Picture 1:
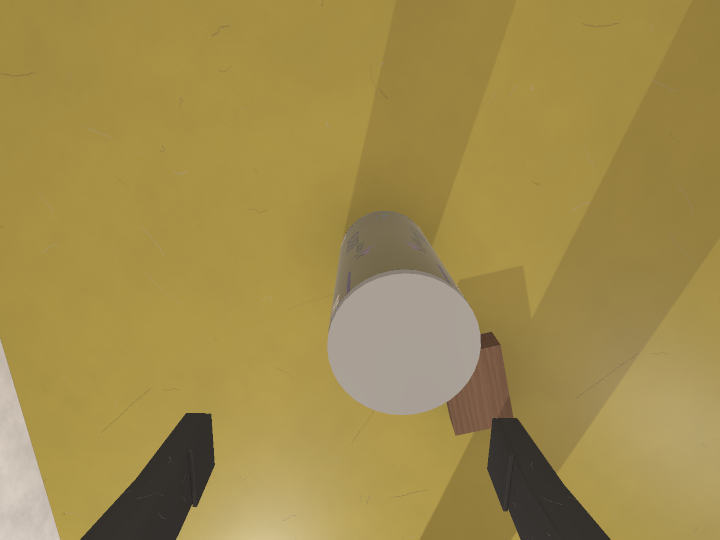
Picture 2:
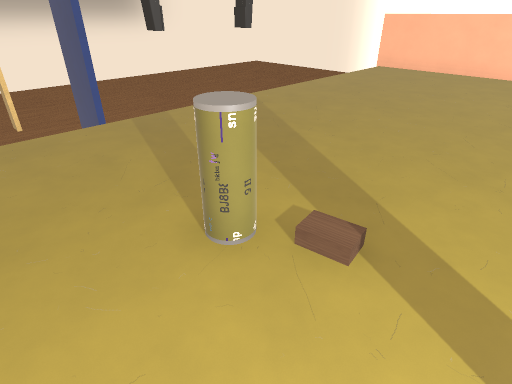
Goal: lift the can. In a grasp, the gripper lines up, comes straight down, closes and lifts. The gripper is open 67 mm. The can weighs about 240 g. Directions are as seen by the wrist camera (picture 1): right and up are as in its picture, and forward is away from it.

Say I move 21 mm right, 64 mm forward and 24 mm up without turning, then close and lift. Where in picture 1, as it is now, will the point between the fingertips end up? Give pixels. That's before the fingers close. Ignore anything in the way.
[411, 316]

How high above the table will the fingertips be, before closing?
119 mm

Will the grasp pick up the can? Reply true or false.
true

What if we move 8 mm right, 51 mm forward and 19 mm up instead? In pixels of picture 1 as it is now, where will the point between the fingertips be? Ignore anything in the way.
[378, 336]

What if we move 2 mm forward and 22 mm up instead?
[351, 349]
